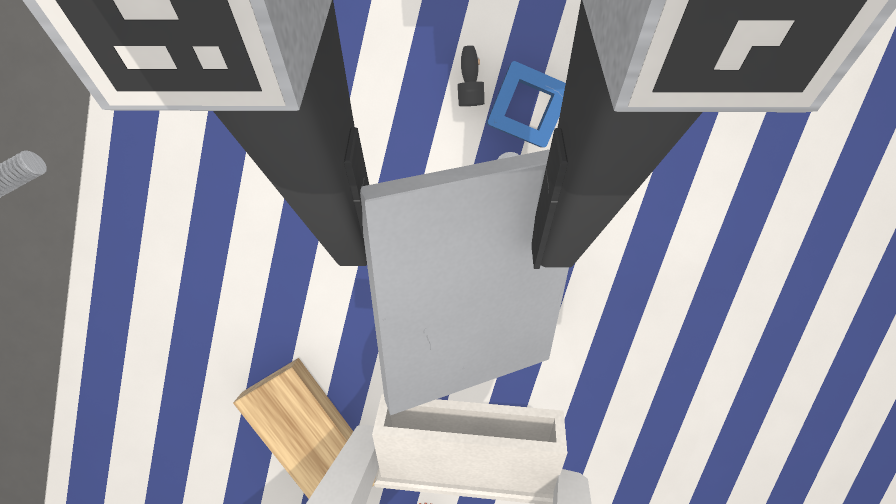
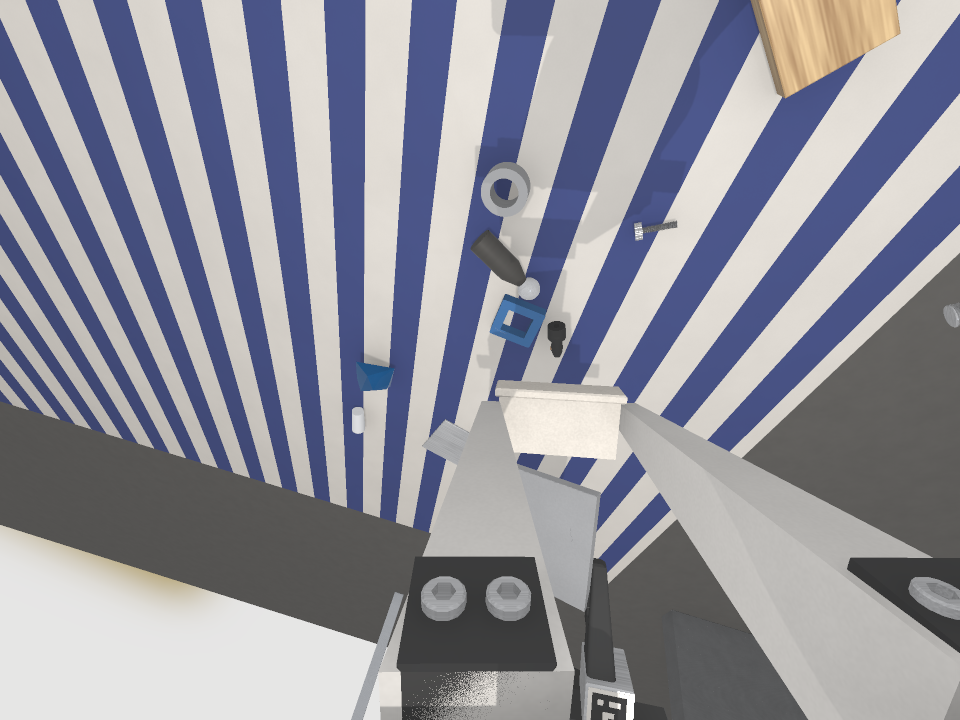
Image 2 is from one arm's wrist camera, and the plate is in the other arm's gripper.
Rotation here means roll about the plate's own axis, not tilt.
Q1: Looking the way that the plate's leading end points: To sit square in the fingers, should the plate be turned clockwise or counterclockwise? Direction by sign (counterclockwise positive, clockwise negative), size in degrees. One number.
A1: -24
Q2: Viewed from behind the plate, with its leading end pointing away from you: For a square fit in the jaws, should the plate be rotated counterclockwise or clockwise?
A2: Clockwise
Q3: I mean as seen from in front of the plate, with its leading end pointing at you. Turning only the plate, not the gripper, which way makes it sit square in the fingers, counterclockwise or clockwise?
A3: Counterclockwise
